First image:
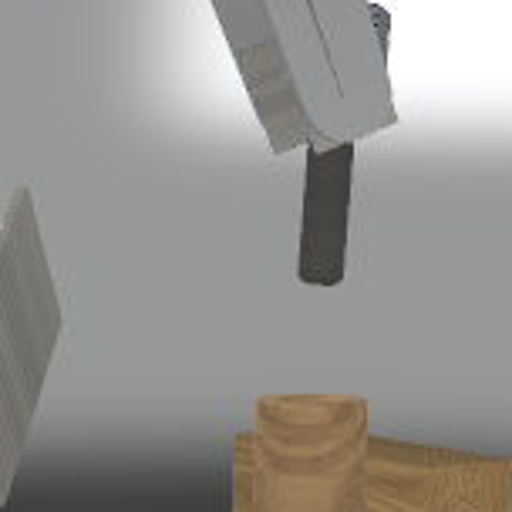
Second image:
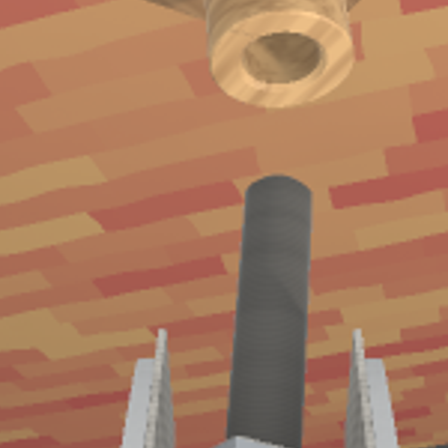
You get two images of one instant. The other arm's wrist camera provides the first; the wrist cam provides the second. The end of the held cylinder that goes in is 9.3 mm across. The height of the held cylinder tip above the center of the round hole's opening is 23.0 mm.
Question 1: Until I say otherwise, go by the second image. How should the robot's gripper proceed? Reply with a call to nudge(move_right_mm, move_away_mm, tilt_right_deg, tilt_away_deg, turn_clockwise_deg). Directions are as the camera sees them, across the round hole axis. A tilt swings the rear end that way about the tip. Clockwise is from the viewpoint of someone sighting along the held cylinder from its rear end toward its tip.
nudge(2.4, 0.2, 8, 1, 0)
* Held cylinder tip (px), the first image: (320, 283)
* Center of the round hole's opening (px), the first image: (312, 398)
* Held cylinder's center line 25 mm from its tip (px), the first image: (329, 158)
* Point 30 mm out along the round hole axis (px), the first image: (316, 248)
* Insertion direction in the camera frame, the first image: [-0.02, 0.99, -0.12]
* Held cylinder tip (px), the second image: (279, 188)
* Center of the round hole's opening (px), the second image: (282, 63)
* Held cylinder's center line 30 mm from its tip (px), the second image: (266, 391)
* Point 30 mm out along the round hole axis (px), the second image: (302, 230)
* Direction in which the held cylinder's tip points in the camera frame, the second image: [0.06, -0.88, 0.47]
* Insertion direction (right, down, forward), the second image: [-0.08, -0.88, 0.47]
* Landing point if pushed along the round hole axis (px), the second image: (266, 64)
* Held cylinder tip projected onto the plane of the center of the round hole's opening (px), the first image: (316, 399)
